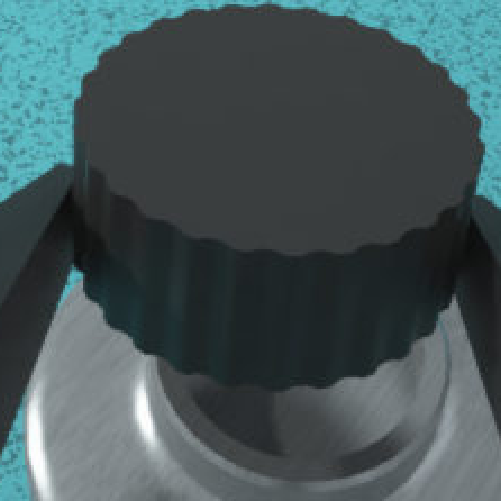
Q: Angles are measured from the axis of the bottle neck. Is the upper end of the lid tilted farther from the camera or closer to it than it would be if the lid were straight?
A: farther
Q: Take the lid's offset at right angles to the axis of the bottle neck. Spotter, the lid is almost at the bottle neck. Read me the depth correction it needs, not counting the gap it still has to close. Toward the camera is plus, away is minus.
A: -2.8 mm
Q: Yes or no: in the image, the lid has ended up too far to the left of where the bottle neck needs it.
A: Yes
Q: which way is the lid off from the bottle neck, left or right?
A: left
